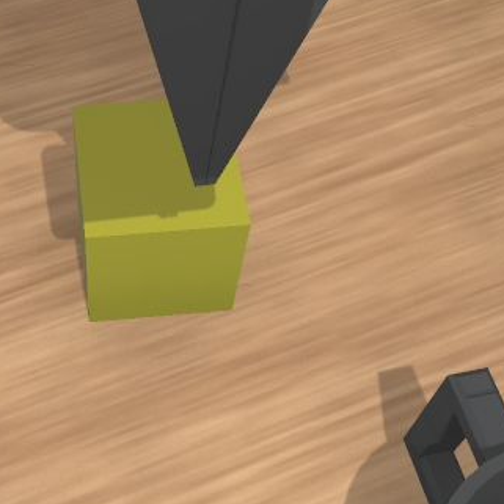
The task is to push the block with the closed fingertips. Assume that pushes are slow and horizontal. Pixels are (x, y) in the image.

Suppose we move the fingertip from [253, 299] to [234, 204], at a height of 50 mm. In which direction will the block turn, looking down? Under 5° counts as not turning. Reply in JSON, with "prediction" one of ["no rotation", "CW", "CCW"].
{"prediction": "CCW"}
